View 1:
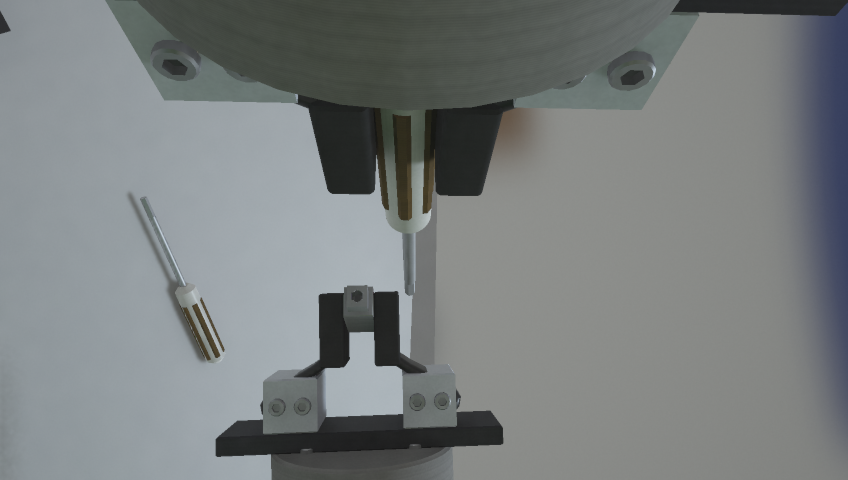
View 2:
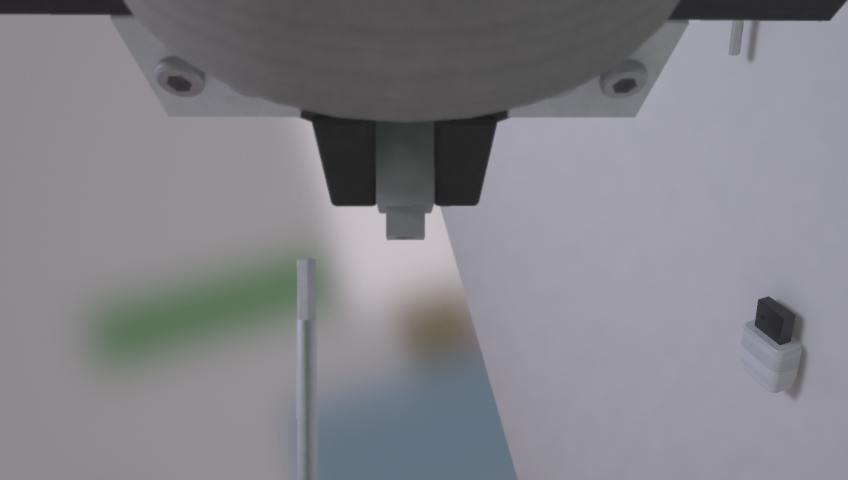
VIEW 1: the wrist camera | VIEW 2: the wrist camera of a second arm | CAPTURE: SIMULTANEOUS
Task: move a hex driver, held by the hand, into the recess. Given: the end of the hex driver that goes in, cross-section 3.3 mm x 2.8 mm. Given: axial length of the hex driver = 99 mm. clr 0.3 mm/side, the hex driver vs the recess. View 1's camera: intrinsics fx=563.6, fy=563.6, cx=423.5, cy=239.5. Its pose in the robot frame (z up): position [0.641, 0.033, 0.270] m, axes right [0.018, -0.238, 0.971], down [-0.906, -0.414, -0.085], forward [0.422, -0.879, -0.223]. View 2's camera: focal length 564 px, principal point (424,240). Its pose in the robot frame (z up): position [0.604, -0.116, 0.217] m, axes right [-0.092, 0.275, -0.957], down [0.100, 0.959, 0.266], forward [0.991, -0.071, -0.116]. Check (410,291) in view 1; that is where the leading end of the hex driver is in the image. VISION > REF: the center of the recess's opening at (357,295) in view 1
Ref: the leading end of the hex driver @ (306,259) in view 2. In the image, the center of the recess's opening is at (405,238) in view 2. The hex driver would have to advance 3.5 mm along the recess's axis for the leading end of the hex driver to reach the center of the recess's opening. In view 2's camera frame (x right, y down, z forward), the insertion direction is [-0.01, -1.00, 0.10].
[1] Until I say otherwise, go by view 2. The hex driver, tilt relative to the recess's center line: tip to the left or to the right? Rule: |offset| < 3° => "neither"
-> neither
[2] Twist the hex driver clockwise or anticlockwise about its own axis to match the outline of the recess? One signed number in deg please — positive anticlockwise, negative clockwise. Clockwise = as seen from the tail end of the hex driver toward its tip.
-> 16.0
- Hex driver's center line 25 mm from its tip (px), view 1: (409,259)
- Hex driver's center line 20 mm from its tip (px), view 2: (306,381)
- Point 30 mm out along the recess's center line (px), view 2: (406,420)
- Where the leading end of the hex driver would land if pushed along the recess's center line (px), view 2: (306,238)
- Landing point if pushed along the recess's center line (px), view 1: (409,295)
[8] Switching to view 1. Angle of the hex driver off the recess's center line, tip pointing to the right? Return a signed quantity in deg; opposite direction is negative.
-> 1.0
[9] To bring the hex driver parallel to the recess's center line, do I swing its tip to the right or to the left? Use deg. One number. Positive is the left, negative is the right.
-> 1.0
